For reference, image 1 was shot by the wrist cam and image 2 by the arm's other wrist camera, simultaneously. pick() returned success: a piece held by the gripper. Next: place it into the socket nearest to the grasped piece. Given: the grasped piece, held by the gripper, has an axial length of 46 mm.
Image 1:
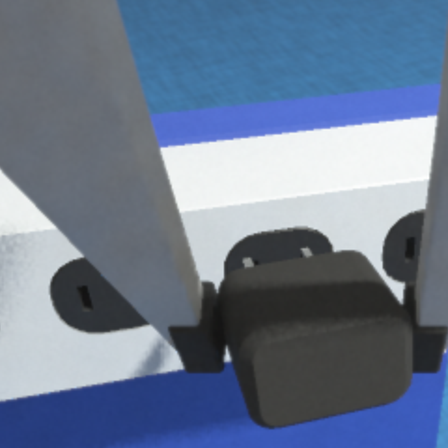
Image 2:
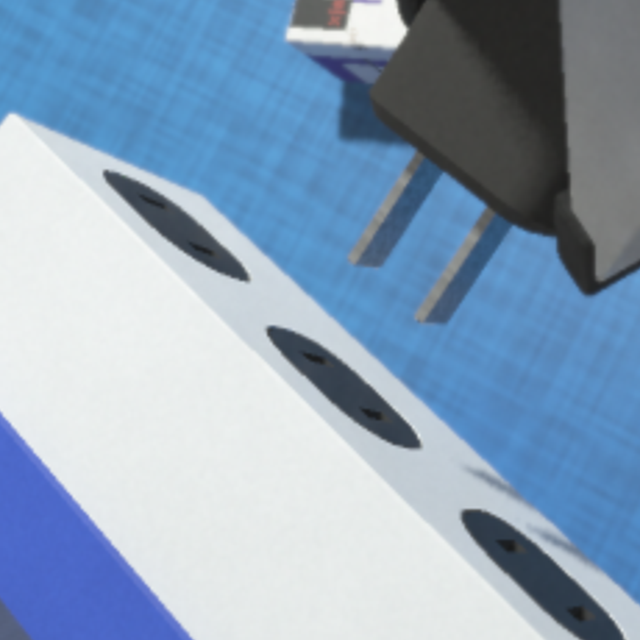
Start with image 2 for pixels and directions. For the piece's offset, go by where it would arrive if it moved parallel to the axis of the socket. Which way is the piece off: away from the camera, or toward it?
toward
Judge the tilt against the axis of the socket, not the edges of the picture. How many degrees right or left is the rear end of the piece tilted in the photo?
5° left.
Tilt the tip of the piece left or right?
Left
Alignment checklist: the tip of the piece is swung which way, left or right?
right
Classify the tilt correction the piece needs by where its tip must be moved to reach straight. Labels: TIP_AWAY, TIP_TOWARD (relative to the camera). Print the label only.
TIP_TOWARD
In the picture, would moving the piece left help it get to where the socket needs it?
No
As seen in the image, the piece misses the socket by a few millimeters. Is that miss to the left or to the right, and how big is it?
To the left, 2.6 mm
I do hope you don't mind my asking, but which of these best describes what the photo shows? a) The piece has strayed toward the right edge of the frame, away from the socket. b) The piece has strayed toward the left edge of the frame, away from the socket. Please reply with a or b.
b
